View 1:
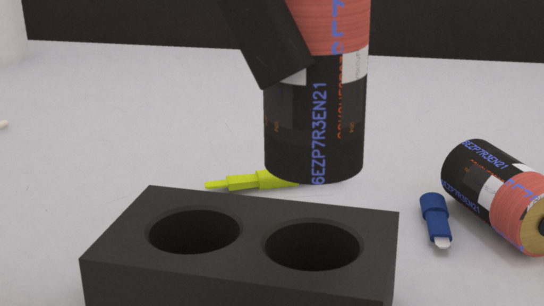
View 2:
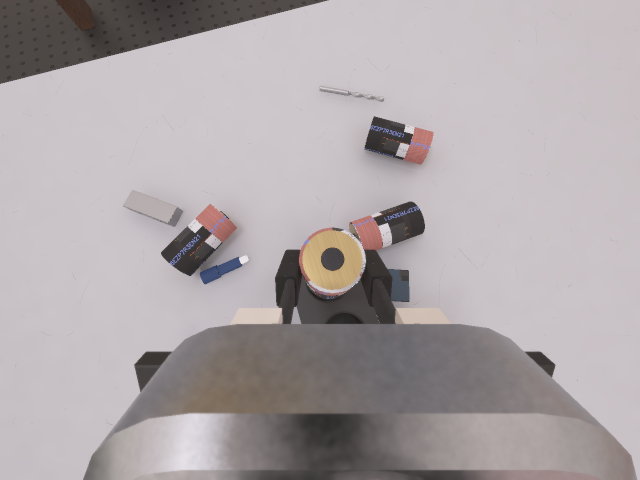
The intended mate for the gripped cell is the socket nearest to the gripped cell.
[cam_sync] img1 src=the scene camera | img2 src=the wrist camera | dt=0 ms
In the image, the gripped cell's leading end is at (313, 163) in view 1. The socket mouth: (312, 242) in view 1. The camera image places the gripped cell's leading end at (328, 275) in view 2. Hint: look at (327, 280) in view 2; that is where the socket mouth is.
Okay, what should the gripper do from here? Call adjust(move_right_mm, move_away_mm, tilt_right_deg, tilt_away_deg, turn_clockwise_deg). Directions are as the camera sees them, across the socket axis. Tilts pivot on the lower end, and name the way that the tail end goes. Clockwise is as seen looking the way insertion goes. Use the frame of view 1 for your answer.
adjust(-0.1, 0.0, 0, 0, 0)
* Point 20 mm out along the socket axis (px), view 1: (312, 191)
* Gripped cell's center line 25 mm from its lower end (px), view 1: (314, 92)
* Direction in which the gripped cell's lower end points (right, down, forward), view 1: [0.01, 0.92, 0.40]
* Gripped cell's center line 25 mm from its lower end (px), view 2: (329, 270)
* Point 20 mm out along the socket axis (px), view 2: (328, 277)
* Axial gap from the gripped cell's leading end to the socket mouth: 30.5 mm
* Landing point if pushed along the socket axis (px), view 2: (327, 280)
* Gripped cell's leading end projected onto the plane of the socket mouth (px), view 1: (312, 242)
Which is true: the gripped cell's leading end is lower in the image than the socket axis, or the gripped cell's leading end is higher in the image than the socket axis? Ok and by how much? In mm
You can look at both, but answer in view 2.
0.1 mm higher
